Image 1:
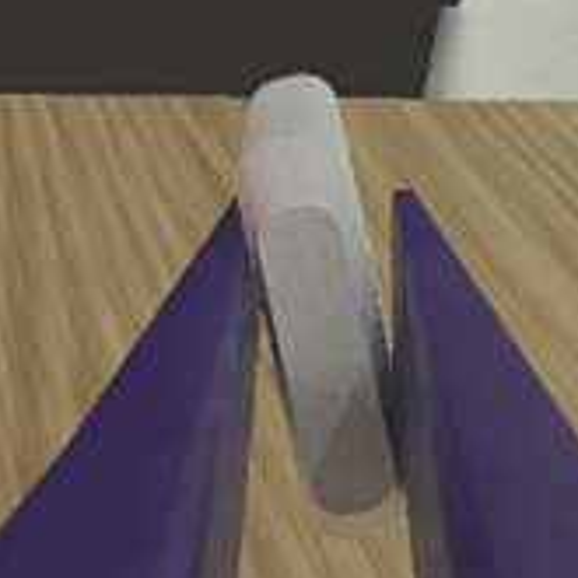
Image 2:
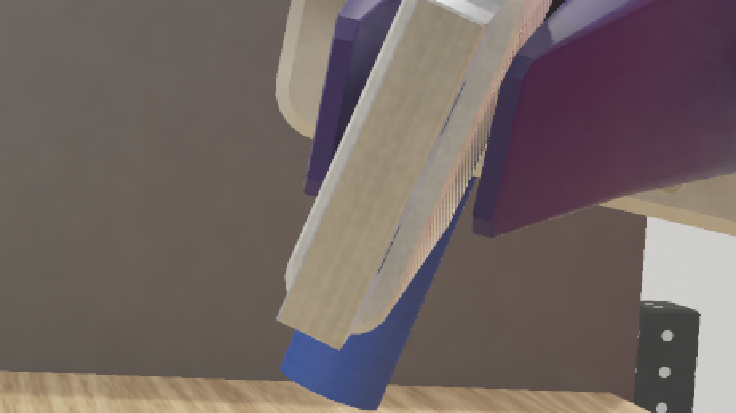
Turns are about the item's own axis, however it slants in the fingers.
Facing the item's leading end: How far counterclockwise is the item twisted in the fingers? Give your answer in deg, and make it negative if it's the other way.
-13
